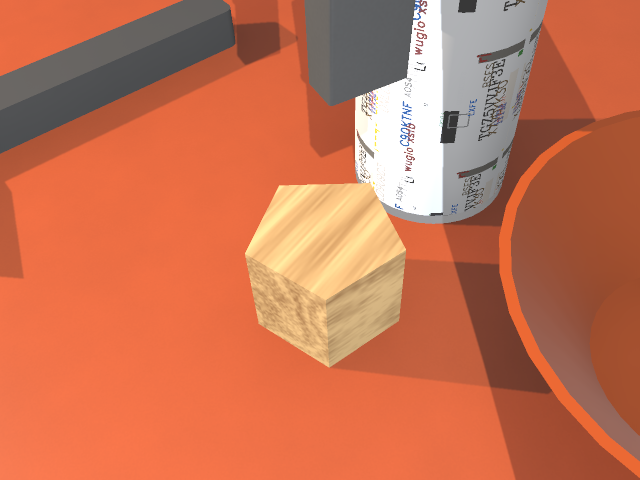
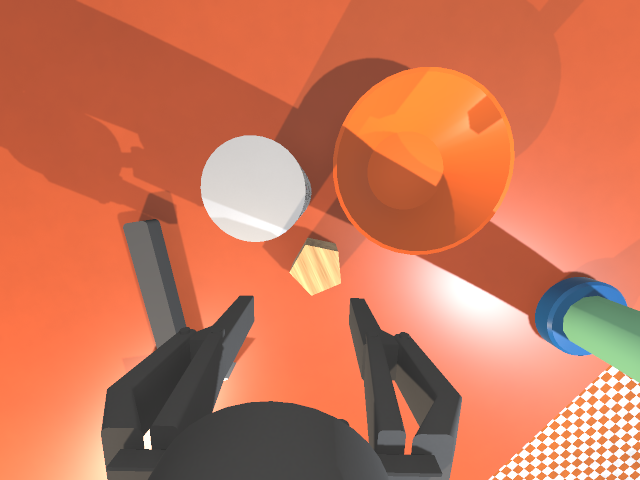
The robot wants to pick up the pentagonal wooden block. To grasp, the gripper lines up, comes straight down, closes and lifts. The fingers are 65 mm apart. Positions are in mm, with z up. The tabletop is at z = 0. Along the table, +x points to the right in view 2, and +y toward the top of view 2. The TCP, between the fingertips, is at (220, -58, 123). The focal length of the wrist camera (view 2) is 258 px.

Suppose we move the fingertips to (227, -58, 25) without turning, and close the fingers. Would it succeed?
Yes.

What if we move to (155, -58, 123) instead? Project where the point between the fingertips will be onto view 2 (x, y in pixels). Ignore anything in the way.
(206, 310)

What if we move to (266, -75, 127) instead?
(370, 336)

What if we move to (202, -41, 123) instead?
(275, 286)

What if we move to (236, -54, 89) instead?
(324, 286)
